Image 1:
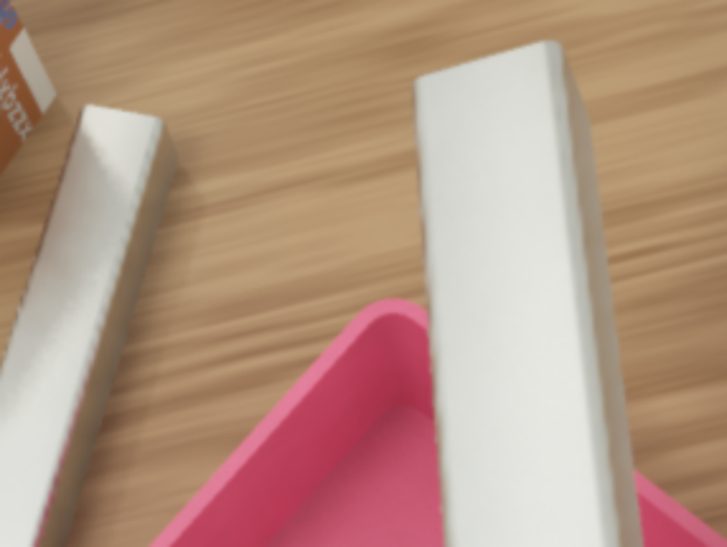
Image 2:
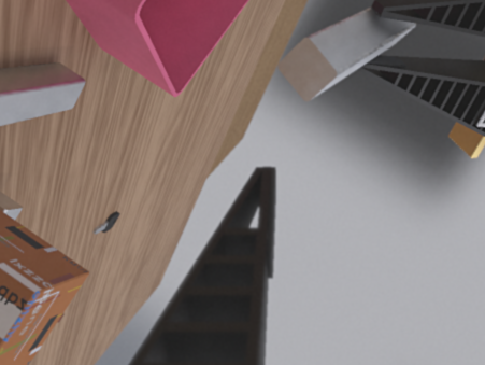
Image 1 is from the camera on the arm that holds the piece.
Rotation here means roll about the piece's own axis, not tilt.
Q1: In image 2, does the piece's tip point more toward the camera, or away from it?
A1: toward
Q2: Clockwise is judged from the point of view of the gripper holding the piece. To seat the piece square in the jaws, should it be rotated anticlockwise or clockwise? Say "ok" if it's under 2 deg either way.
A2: clockwise
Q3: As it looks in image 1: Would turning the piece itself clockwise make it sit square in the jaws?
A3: yes
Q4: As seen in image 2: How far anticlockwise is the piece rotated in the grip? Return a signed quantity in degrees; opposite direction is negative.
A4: -23
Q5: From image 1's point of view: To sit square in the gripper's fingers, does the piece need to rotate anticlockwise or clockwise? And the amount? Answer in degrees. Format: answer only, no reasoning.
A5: clockwise, 23 deg
